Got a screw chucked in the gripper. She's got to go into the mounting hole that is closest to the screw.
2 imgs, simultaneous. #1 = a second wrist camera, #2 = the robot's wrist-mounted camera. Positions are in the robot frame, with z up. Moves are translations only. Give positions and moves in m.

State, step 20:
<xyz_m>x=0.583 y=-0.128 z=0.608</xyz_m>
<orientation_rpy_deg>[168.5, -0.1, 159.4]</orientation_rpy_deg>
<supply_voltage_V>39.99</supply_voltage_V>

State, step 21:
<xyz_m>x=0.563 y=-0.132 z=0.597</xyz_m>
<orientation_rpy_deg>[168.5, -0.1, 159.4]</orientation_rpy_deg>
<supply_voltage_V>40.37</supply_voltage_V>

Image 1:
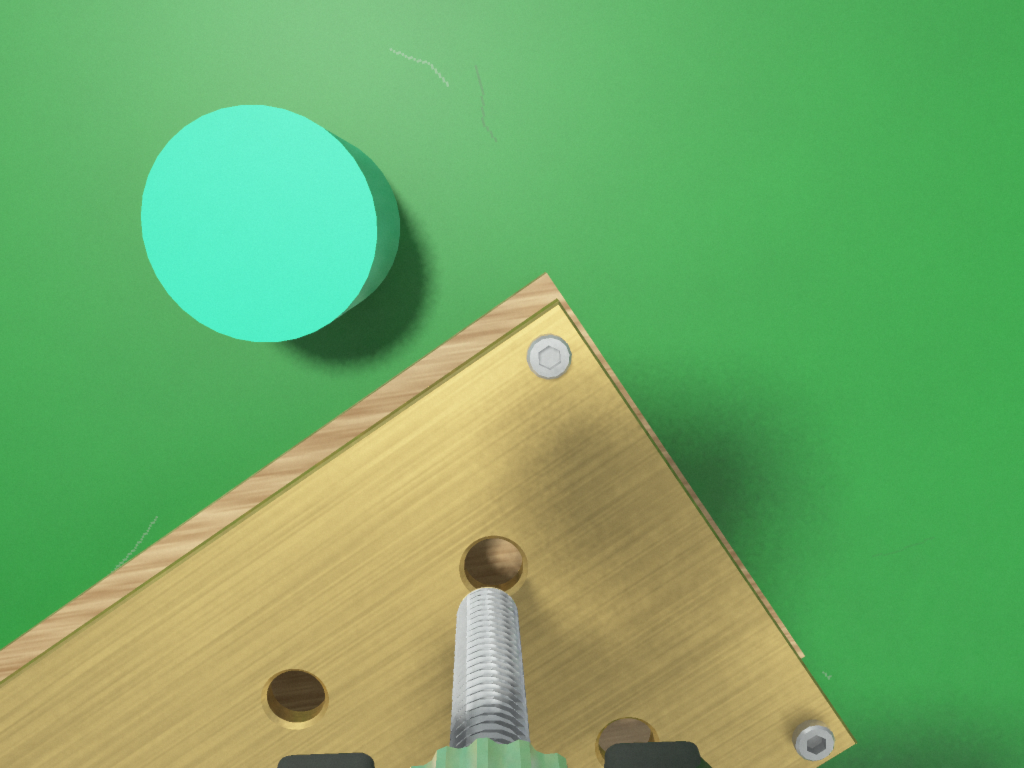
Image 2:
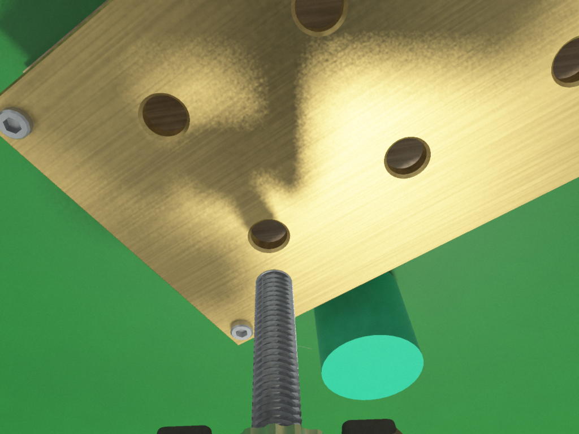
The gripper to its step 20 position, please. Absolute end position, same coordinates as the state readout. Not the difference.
x=0.583 y=-0.128 z=0.608
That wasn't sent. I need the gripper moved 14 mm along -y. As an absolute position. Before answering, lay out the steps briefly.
Now at x=0.563 y=-0.132 z=0.597
Move by x=0.000 y=-0.014 z=0.000
x: 0.563 + 0.000 = 0.563
y: -0.132 - 0.014 = -0.146
z: 0.597 + 0.000 = 0.597
Answer: x=0.563 y=-0.146 z=0.597
